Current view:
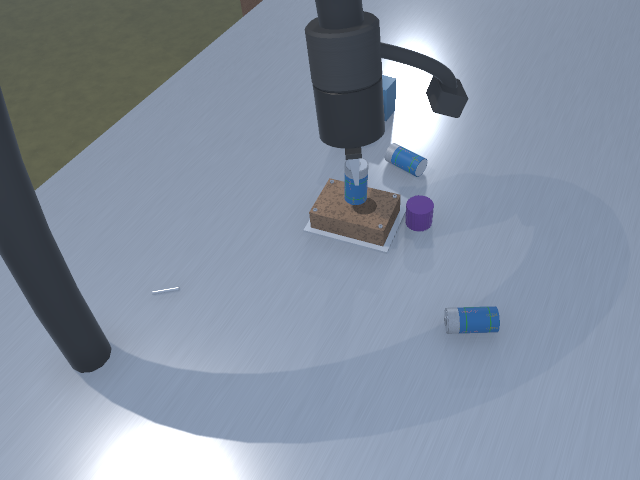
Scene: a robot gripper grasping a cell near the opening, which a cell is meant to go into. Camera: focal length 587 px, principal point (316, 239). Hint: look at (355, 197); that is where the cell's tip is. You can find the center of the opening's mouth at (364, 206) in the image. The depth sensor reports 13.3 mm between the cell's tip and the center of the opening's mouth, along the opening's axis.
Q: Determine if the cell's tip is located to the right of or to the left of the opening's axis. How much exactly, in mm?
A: Left, 10.4 mm
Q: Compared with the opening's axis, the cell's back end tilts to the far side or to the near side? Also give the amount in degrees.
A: Far side, 0.4°
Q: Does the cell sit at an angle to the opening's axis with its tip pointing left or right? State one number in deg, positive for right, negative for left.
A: -2.5
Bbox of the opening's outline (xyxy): [352, 197, 376, 214]
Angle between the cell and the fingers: 11.4°
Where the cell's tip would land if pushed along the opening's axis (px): (355, 205)
